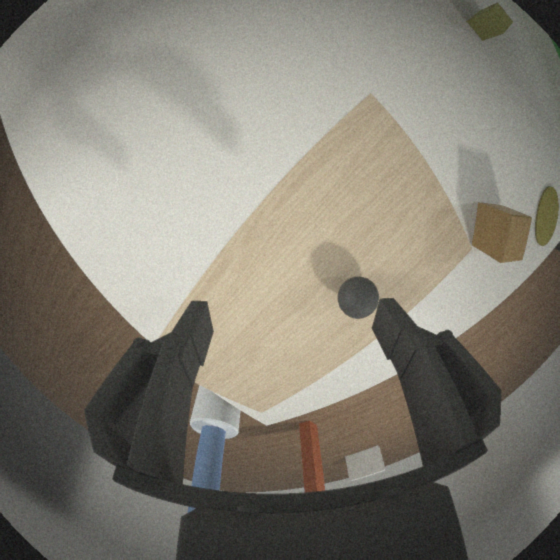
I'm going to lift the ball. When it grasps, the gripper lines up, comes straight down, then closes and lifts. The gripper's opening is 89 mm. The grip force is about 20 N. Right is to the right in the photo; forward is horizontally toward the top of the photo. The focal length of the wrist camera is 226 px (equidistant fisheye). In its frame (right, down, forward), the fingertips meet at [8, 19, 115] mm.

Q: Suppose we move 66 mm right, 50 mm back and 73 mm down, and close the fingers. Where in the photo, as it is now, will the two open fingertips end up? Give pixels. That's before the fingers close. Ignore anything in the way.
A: [310, 310] and [396, 306]

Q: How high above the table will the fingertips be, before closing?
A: 21 mm

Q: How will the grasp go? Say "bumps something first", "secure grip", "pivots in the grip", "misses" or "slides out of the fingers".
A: secure grip

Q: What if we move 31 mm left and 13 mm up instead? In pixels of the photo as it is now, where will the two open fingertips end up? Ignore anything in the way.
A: [150, 330] and [326, 333]

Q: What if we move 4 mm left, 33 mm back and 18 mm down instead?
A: [220, 339] and [350, 336]

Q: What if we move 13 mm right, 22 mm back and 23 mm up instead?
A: [233, 378] and [398, 368]

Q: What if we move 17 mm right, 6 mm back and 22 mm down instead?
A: [247, 302] and [383, 299]

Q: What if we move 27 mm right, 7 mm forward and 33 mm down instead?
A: [264, 276] and [394, 275]

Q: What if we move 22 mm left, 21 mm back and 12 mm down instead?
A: [188, 329] and [328, 330]

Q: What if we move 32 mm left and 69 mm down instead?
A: [193, 263] and [304, 262]
